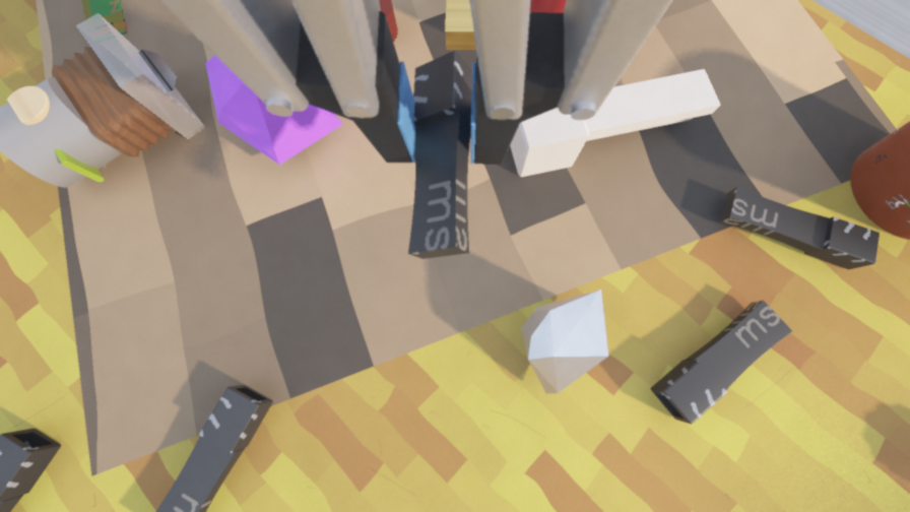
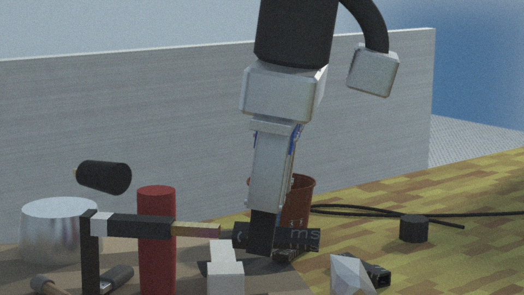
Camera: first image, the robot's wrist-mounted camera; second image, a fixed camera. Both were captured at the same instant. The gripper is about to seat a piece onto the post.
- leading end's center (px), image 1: (445, 71)
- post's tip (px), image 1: (462, 40)
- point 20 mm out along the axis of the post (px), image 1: (460, 101)
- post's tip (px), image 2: (219, 231)
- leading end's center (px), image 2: (233, 234)
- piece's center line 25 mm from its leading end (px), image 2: (273, 237)
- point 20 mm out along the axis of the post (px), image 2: (250, 232)
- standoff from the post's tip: 10 mm
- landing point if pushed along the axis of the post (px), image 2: (217, 233)
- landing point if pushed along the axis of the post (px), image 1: (446, 41)
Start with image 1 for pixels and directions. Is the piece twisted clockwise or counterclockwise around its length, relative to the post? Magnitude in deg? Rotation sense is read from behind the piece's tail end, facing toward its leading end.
30.0° counterclockwise
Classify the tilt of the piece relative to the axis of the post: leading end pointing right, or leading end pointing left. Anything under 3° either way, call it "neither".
neither
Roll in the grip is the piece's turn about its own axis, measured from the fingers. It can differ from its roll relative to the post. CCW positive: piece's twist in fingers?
+30.0°
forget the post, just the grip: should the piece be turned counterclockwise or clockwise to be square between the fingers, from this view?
clockwise
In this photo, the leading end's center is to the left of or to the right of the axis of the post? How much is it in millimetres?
5 mm left
